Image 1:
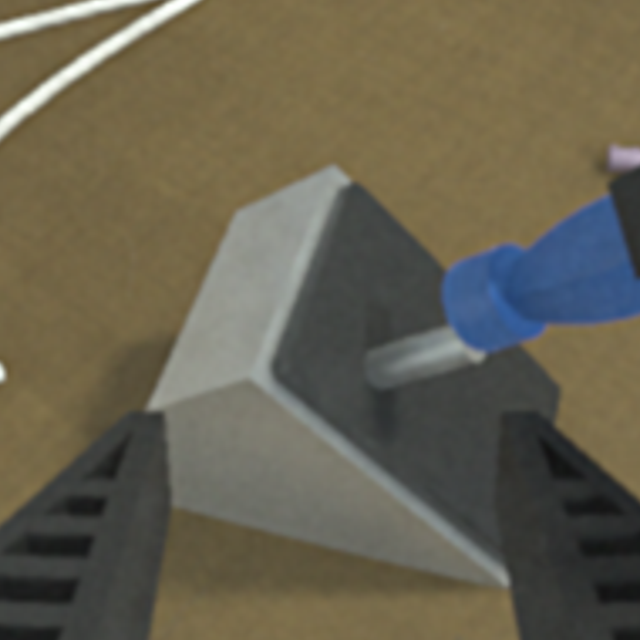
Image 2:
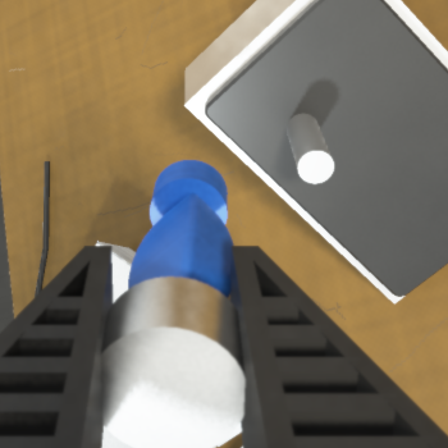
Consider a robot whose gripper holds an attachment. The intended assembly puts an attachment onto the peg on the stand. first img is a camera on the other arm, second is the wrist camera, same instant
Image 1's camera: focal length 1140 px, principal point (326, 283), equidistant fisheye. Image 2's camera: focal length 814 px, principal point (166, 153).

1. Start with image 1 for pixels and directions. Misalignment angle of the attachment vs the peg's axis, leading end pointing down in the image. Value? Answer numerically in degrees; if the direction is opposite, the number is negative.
1

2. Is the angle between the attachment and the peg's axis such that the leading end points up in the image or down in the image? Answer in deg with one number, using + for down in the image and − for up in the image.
1

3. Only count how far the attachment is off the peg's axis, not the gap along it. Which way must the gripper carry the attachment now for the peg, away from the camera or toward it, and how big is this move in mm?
Away from the camera, 30.7 mm.

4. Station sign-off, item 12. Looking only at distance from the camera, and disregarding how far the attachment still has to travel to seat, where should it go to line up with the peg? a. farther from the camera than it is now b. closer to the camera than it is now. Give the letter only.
a

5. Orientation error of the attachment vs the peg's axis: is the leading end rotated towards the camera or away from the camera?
away

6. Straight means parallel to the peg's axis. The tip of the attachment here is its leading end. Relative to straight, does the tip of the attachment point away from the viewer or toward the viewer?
away

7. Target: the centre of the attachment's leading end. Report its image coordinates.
(474, 306)

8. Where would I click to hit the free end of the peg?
(473, 340)

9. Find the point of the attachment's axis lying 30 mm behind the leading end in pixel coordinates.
(621, 255)

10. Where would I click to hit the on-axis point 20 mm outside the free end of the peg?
(554, 314)

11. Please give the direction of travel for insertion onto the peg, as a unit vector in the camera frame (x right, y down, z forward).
[-0.70, 0.27, 0.66]

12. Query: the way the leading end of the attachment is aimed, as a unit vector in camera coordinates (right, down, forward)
[-0.67, 0.27, 0.69]

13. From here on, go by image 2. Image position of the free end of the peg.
(315, 167)

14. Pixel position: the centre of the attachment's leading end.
(190, 192)

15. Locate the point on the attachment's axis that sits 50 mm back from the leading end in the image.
(175, 325)

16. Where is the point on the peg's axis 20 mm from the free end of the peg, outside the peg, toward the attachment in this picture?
(328, 203)

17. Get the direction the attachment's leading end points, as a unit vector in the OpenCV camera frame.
[0.08, -0.38, 0.92]

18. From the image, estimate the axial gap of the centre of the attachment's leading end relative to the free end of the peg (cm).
2.40 cm

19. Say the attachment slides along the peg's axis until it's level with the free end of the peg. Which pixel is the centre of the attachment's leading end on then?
(190, 150)

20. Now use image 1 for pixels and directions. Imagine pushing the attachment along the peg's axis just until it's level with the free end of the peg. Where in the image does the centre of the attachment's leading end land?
(370, 340)

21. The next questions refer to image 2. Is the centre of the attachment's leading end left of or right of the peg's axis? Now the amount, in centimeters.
left, 2.95 cm

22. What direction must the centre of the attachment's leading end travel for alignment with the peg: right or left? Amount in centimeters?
right, 2.95 cm
